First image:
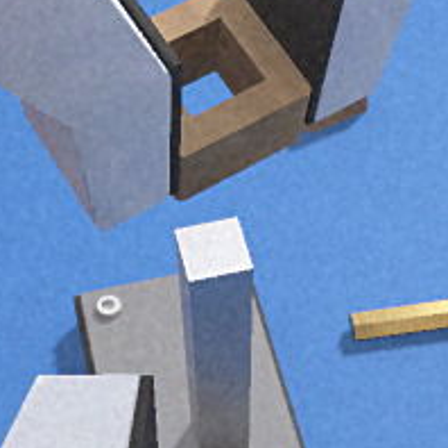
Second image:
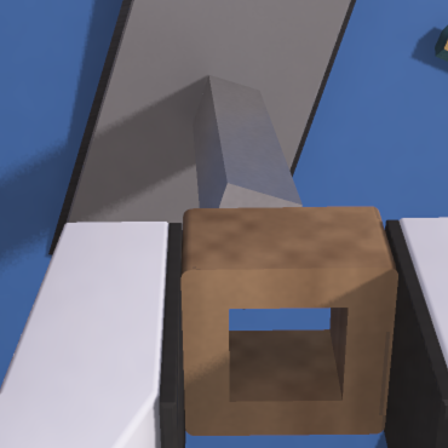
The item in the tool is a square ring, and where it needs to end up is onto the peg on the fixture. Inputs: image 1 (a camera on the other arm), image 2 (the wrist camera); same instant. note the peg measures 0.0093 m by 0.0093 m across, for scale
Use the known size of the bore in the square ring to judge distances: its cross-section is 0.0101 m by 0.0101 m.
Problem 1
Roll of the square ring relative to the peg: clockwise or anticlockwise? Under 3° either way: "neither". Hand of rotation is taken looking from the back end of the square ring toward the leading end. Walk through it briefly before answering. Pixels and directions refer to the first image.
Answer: Across its leading end, its midline runs from (140, 148) to (263, 87)
Matched to the peg, that would run from (131, 129) to (272, 105)
So it's rolled about 19° anticlockwise
Answer: Anticlockwise

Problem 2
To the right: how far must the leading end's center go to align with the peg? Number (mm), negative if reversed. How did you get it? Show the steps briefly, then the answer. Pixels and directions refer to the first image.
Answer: Leading end at (202, 117), peg at (213, 248)
Gap along the axis ≈ 23.5 mm
Pushed straight on, it lands at (207, 232)
Its miss has a component of 5.4 px to the left
Scale that way ≈ 6.97 px/mm
Offset = 5.4 / 6.97 = 0.8 mm
Answer: 0.8

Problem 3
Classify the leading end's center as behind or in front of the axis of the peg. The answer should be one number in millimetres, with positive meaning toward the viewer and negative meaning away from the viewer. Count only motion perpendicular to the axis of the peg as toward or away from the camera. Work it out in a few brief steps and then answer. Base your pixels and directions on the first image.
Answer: The first image: leading end at (202, 117), peg at (213, 248)
The second image: leading end at (279, 287), peg at (252, 229)
Let g be the gap along the axis, d the offset away from the first image's camera, and s the offset to the right in the first image
s ≈ -0.8 mm
In the first image it looks 16.3 mm out along the axis: 0.59 g + 0.81 d = 16.3
In the second image it looks 5.9 mm out along the axis: 0.36 g - 0.7 d + 0.62 s = 5.9
Solving: g = 23.5 mm, d = 3.0 mm
Answer: -3.0

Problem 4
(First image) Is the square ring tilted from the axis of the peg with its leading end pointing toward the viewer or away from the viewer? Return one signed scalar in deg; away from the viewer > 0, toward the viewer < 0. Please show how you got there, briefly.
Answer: Leading end at (202, 117)
10 mm back along its center line: (206, 68)
If it were straight, that would be at (200, 57)
The difference has a component of 10.8 px toward the viewer
At about 6.18 px/mm, that's 10.8 / 6.18 = 1.7 mm
Its back end leans asin(1.7 / 10) = 10° that way, so its leading end points away from the viewer
Answer: 10

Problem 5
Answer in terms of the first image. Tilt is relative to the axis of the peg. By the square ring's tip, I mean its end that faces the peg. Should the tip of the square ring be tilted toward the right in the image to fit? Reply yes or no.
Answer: yes

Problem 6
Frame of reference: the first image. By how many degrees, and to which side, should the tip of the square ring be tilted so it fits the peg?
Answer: 4° to the right

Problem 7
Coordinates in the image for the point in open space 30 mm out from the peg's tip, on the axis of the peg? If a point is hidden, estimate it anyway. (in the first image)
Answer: (208, 96)

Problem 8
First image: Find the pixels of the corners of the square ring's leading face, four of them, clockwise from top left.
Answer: (103, 94), (225, 36), (302, 140), (178, 205)

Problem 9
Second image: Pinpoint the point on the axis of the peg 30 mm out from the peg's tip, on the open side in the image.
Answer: (277, 345)

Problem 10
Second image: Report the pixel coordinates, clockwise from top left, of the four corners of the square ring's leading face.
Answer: (182, 207), (379, 204), (367, 361), (187, 363)

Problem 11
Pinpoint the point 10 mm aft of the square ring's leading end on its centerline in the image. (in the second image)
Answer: (286, 352)

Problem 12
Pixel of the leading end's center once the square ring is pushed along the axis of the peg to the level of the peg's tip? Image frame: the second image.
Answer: (259, 206)
